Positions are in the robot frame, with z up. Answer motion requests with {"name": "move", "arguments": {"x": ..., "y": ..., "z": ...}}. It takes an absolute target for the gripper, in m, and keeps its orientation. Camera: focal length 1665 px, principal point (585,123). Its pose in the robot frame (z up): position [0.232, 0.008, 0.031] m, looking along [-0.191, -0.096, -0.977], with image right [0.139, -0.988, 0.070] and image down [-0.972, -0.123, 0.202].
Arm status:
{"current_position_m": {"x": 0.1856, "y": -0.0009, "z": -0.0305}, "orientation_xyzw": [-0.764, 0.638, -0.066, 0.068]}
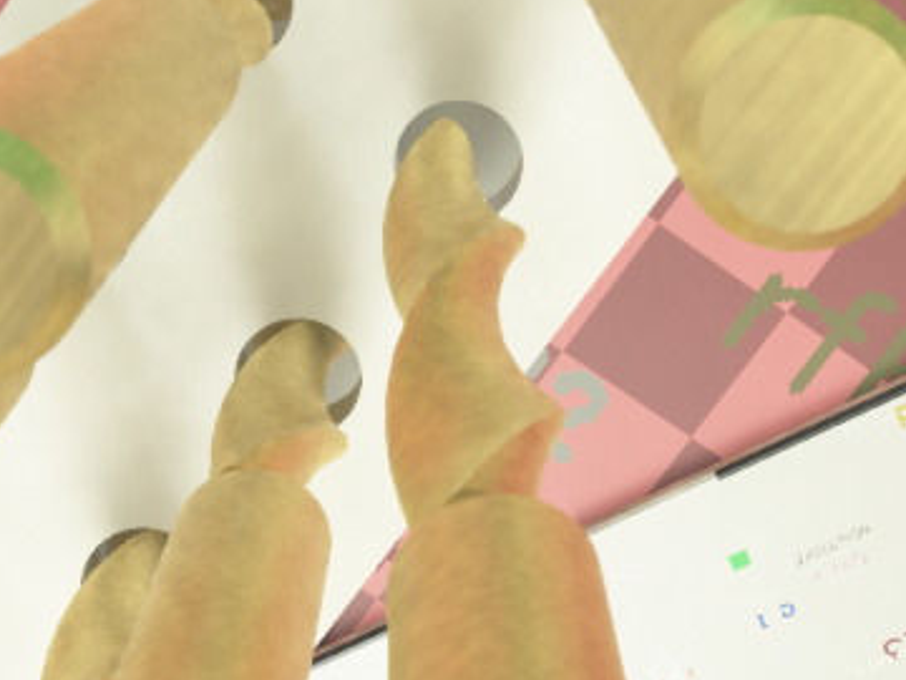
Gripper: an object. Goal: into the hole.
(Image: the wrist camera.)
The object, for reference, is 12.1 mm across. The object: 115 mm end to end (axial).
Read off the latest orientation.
[-0.764, 0.638, -0.066, 0.068]
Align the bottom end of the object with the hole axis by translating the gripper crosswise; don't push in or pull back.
{"name": "move", "arguments": {"x": 0.1858, "y": -0.0019, "z": -0.0305}}
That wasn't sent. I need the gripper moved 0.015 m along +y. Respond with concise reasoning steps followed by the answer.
Now at {"x": 0.1856, "y": -0.0009, "z": -0.0305}
Move by {"x": 0.0000, "y": 0.0150, "z": 0.0000}
x: 0.1856 + 0.0000 = 0.1856
y: -0.0009 + 0.0150 = 0.0141
z: -0.0305 + 0.0000 = -0.0305
Answer: {"name": "move", "arguments": {"x": 0.1856, "y": 0.0141, "z": -0.0305}}
